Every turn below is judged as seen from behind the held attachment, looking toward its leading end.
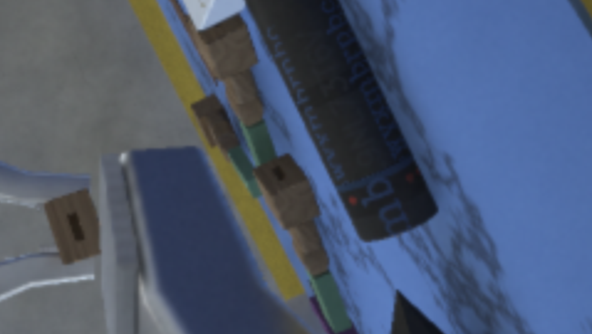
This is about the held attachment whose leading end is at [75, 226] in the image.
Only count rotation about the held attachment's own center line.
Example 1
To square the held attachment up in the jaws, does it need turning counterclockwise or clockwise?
Counterclockwise
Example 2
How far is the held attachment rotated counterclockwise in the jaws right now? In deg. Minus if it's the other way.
-16.6
